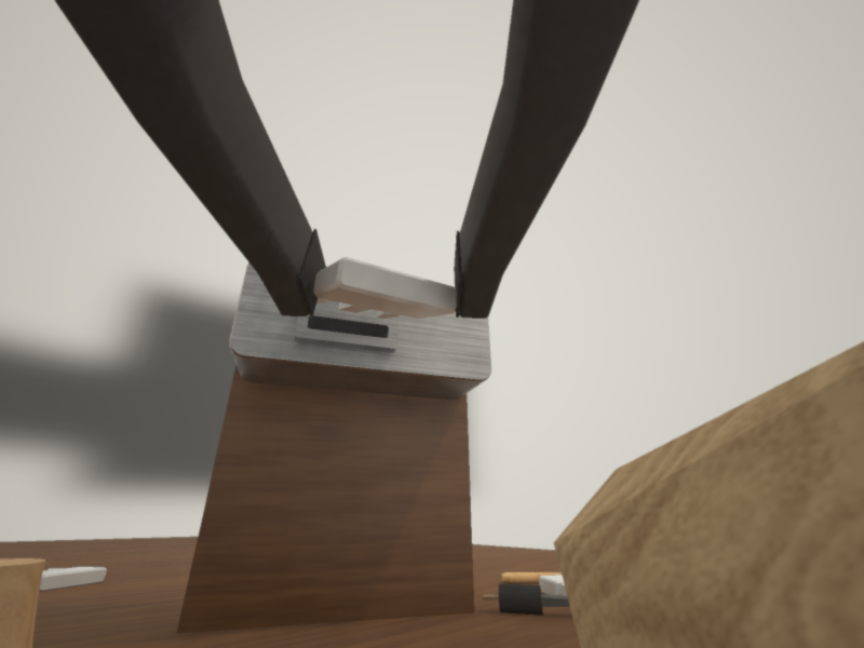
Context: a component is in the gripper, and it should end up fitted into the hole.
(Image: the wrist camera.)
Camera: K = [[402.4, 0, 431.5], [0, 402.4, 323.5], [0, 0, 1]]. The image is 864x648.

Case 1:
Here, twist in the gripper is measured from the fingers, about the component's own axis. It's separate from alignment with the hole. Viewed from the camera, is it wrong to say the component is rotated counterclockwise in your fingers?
Yes
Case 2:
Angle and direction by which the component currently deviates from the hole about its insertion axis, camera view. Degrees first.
2° counterclockwise
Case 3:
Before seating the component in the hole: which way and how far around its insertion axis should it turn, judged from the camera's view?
clockwise 2°
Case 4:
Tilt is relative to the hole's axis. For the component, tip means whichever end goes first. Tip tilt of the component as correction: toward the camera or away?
As correction, the tip should be tilted 15° toward the camera.
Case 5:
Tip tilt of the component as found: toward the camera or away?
As found, the tip is tilted 15° away from the camera.
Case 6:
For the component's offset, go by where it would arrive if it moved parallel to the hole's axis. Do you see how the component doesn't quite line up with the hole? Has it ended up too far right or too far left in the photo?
It's ended up too far left.
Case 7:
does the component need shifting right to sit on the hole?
yes
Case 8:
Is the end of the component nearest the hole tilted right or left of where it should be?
left
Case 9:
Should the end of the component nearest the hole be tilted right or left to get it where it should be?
right
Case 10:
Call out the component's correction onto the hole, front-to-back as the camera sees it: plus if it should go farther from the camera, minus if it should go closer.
+5.7 mm
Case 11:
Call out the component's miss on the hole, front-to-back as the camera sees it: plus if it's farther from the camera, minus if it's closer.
-5.7 mm
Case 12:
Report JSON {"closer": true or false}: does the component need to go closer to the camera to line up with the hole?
{"closer": false}
